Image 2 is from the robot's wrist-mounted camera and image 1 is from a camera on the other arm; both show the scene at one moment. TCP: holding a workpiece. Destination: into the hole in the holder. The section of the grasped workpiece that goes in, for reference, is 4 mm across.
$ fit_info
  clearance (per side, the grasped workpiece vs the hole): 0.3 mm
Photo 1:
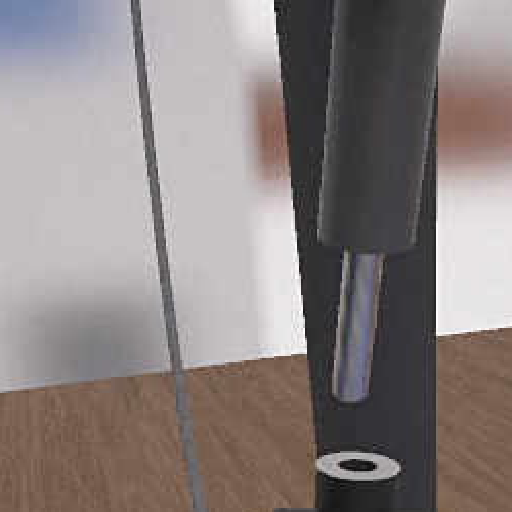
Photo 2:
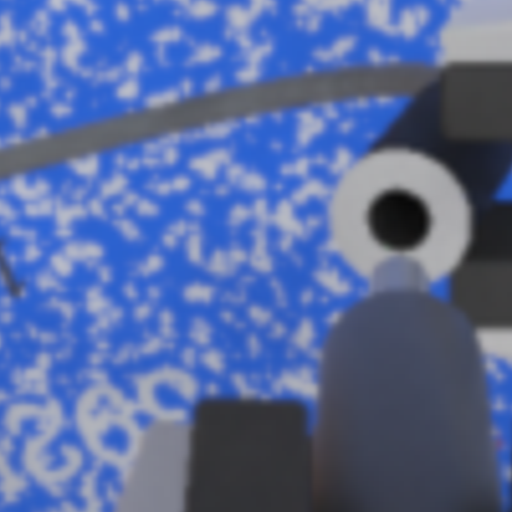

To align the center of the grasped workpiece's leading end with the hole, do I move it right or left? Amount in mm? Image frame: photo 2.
Left, 1.9 mm
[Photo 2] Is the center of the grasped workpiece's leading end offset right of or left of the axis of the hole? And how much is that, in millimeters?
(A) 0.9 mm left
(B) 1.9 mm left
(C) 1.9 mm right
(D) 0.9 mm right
C
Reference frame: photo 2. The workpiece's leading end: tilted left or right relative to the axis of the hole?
Left
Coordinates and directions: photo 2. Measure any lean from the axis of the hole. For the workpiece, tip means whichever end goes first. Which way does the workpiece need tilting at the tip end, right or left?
Right
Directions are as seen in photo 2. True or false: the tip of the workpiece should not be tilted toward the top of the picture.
False
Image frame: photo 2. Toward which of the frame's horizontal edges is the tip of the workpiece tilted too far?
Toward the bottom edge
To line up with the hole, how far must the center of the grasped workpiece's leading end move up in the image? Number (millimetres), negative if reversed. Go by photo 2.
1.5
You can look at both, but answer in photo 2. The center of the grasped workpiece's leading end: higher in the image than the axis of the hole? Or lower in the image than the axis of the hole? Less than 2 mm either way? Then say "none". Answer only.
none
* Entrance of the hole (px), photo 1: [357, 465]
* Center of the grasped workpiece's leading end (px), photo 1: [348, 396]
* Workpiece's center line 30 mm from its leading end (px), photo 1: [378, 111]
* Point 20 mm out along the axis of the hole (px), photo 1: [368, 292]
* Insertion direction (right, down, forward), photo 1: [-0.04, 0.93, 0.36]
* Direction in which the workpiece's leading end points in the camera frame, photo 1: [-0.07, 0.83, 0.56]
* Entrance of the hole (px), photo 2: [399, 220]
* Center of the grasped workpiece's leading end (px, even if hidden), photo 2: [399, 281]
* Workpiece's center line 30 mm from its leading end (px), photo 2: [403, 439]
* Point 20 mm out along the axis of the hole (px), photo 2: [330, 313]
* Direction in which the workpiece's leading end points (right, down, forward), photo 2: [0.03, -0.31, 0.95]
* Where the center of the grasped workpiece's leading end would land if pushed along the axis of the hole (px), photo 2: [426, 242]
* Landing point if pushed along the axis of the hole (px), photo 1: [344, 470]
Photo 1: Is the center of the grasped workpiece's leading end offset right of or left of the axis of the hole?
Left
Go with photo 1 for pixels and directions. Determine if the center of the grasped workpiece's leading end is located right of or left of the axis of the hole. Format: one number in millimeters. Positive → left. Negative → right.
1.5
